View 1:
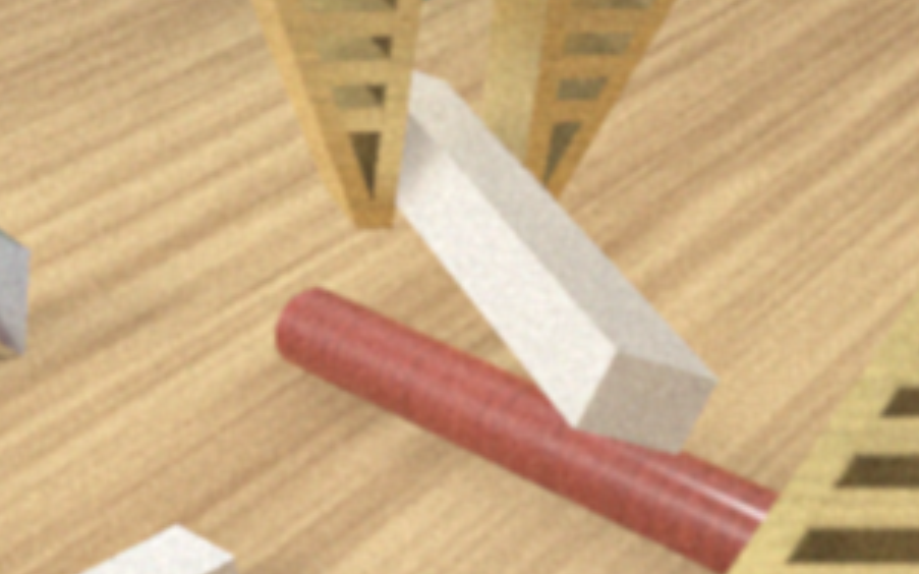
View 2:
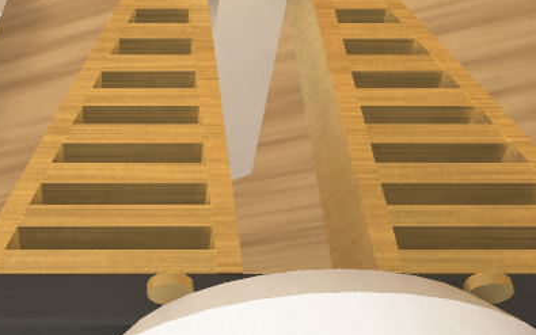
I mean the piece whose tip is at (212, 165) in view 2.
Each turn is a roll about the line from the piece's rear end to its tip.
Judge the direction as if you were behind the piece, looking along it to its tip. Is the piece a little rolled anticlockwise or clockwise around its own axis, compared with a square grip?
Anticlockwise

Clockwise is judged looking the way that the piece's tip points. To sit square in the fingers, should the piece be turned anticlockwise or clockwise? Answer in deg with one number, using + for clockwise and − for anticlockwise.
22

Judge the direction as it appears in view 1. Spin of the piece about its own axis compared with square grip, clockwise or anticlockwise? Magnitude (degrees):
Clockwise, 22 degrees

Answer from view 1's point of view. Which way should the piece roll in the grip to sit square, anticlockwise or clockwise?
Anticlockwise
